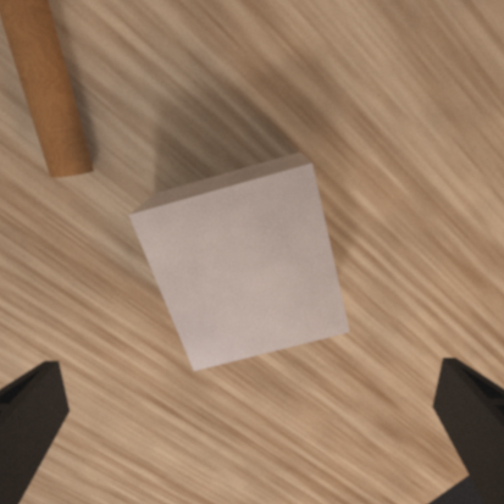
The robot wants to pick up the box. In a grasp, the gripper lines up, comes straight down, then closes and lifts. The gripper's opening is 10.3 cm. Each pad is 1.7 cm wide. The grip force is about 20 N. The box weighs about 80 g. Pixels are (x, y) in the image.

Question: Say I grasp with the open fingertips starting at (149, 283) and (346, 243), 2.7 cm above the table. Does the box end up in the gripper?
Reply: Yes
